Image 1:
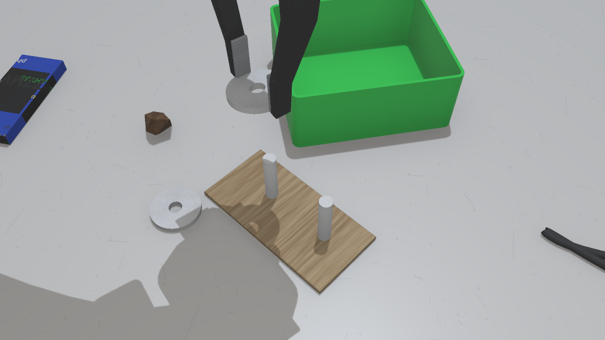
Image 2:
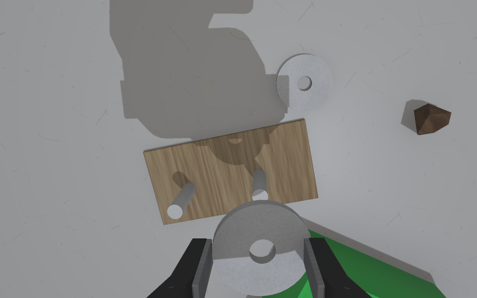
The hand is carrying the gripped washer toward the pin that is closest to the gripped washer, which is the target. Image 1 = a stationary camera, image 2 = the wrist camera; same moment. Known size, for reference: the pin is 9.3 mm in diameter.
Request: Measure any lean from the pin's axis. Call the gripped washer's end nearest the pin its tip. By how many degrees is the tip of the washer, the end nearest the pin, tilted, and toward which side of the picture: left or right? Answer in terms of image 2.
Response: 6° to the left
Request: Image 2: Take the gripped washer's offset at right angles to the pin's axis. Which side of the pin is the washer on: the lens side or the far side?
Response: the lens side
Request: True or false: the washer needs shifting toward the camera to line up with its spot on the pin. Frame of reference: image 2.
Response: False
